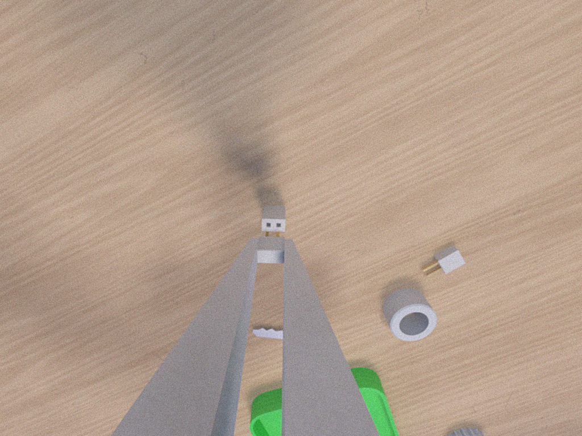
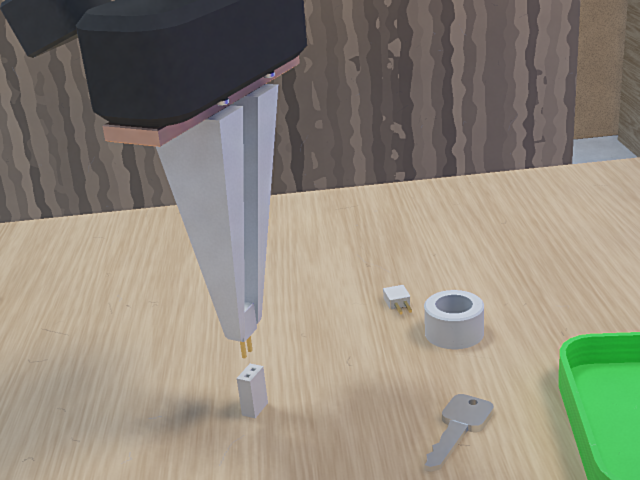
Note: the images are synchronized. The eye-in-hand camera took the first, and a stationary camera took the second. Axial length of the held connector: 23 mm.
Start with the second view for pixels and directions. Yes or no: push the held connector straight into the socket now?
Yes. It's lined up and straight, so guide it straight in.
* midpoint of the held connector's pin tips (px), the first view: [272, 233]
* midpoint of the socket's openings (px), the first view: [273, 225]
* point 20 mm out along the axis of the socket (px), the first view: [271, 243]
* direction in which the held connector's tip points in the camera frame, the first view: [-0.03, -0.38, 0.92]
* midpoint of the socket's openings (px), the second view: [250, 372]
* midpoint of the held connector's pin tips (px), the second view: [247, 354]
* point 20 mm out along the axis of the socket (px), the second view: [244, 333]
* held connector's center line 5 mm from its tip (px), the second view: [246, 344]
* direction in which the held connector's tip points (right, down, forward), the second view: [0.08, 0.90, 0.44]
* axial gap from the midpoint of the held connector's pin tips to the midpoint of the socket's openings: 9 mm
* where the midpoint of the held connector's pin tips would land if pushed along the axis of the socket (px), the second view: [249, 372]
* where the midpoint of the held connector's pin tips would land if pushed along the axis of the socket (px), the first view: [273, 225]
